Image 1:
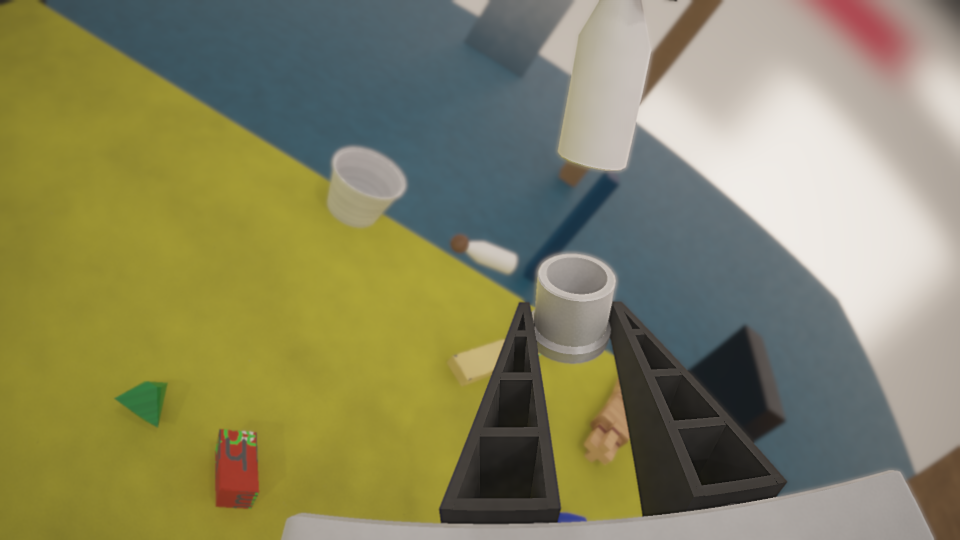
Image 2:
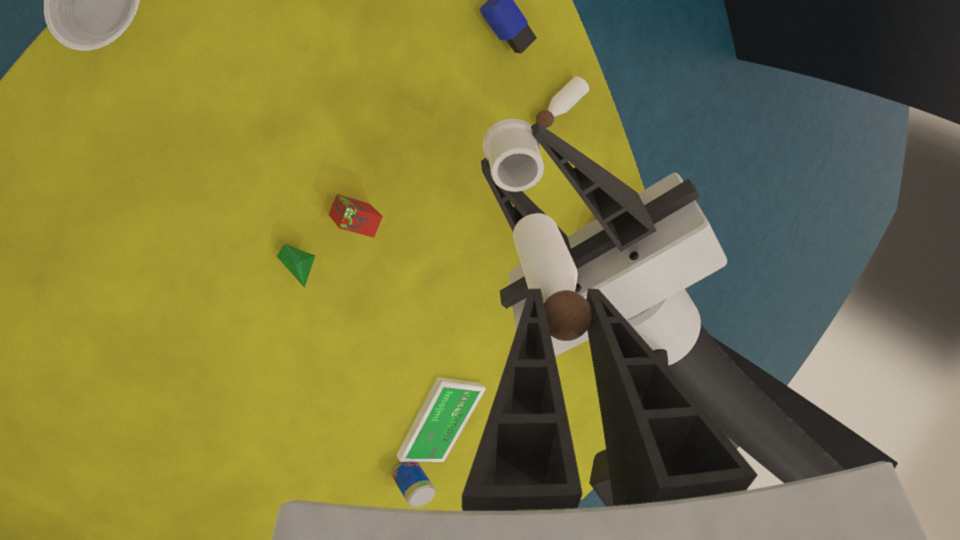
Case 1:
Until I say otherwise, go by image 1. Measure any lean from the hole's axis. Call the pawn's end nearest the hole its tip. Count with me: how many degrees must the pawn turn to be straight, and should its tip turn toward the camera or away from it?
9 degrees, away from the camera.
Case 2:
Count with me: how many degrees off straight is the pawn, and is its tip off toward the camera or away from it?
9 degrees, toward the camera.
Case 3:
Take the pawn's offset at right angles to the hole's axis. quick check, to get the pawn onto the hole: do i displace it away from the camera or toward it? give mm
away from the camera, 3.4 mm
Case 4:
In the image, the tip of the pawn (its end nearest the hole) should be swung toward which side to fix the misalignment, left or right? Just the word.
right
